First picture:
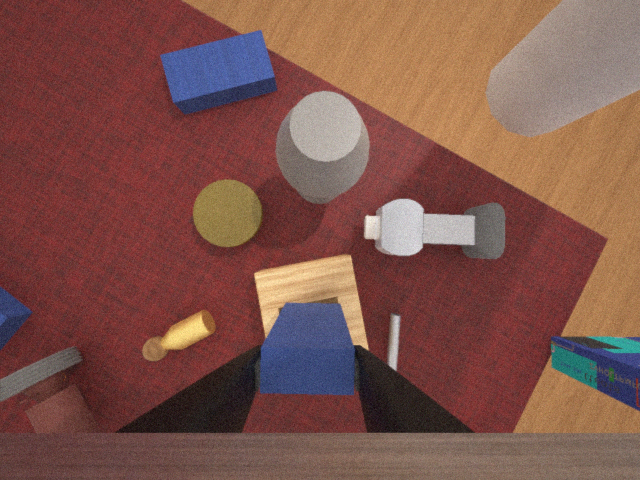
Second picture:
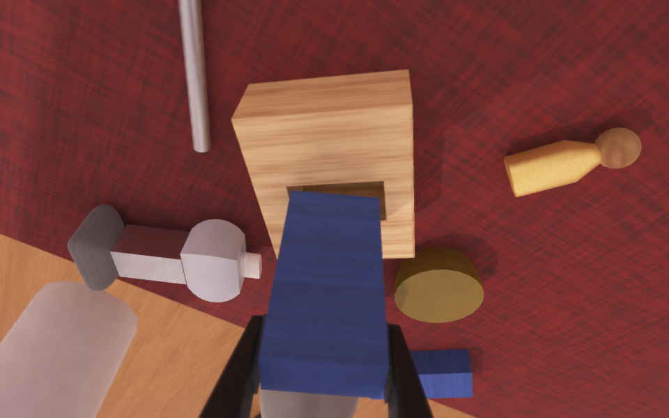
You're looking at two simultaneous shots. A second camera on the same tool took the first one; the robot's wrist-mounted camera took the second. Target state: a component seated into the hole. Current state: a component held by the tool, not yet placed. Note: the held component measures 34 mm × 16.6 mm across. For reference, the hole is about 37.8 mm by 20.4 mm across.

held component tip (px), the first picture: [312, 316]
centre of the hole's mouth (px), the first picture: [310, 318]
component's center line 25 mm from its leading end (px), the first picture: [311, 329]
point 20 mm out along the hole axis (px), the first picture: [310, 327]
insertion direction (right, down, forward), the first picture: [-0.04, 0.03, 1.00]
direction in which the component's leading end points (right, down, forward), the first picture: [0.00, 0.00, 1.00]
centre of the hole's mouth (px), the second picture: [337, 203]
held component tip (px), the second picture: [333, 210]
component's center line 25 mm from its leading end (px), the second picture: [330, 256]
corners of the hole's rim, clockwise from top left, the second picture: [285, 186], [383, 181], [386, 220], [295, 224]
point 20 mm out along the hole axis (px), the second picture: [333, 240]
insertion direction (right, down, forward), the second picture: [0.08, -0.67, 0.74]
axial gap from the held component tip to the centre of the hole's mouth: 2 mm
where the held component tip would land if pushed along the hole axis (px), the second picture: [334, 206]
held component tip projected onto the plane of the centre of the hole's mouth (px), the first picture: [312, 315]

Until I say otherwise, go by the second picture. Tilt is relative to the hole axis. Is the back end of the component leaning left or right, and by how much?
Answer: Right, 2°

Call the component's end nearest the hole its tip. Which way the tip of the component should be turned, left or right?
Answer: It should be turned to the right.

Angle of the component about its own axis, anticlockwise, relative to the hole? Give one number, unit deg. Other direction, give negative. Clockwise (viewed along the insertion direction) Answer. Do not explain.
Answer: -12

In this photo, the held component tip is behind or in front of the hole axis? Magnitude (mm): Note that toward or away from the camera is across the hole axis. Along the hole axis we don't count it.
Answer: 2 mm behind

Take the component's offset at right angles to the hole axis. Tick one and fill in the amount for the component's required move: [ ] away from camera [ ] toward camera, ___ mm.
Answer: Toward camera, 2 mm

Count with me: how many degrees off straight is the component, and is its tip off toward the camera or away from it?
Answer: 2 degrees, away from the camera.

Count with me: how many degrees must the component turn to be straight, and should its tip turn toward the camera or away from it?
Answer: 2 degrees, toward the camera.

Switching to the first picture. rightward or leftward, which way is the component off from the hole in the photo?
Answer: rightward

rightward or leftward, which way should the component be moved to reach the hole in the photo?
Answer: leftward
